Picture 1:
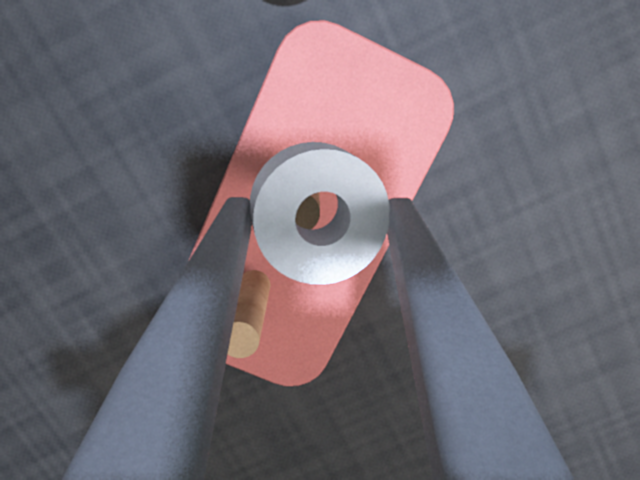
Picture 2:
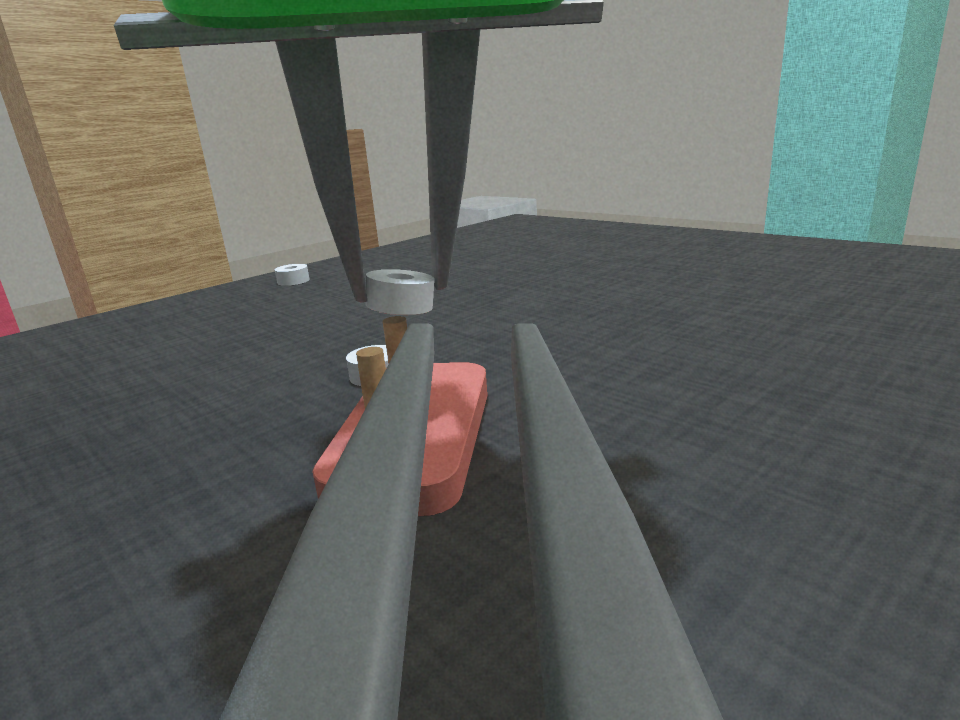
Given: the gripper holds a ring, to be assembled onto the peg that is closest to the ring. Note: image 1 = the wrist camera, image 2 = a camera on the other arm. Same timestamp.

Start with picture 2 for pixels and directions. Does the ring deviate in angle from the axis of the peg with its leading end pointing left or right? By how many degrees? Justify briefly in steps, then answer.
Leading end at [399, 306]
10 mm back along its center line: [400, 279]
If it were straight, that would be at [395, 280]
The difference has a component of 4.6 px right
At about 2.77 px/mm, that's 4.6 / 2.77 = 1.7 mm
Its back end leans asin(1.7 / 10) = 10° that way, so its leading end points left
=> 10° left
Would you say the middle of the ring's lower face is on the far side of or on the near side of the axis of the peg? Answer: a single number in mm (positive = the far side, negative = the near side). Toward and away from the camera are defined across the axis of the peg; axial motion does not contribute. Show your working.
Picture 2: leading end at [399, 306], peg at [394, 319]
Picture 1: leading end at [312, 204], peg at [298, 212]
Let g be the gap along the axis, d the offset away from picture 2's camera, and s the offset to the right in picture 2
s ≈ 2.4 mm
In picture 2 it looks 4.7 mm out along the axis: 0.95 g + 0.3 d = 4.7
In picture 1 it looks -1.8 mm out along the axis: 0.25 g - 0.97 d + 0.04 s = -1.8
Solving: g = 4.0 mm, d = 3.0 mm
=> 3.0
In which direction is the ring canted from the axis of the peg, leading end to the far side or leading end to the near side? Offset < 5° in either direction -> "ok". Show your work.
If it were straight, the ring would be seen about 74° from end-on
It's seen about 76° from end-on
Its back end leans 76 - 74 = 2° to the far side, so its leading end points to the near side
=> ok
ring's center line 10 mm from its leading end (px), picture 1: [321, 217]
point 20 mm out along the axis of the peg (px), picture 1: [295, 241]
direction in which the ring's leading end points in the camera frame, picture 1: [-0.18, -0.28, 0.94]
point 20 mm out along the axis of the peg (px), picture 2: [387, 266]
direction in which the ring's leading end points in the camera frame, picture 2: [-0.09, 0.94, 0.34]
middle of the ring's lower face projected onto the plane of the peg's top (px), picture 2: [400, 316]
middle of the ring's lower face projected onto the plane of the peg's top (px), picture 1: [312, 200]
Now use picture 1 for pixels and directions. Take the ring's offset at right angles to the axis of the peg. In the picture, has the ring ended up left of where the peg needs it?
No
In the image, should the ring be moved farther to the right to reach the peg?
No
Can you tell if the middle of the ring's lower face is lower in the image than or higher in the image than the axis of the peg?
higher
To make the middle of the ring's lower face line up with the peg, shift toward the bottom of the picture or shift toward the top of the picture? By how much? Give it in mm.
2.6 mm down
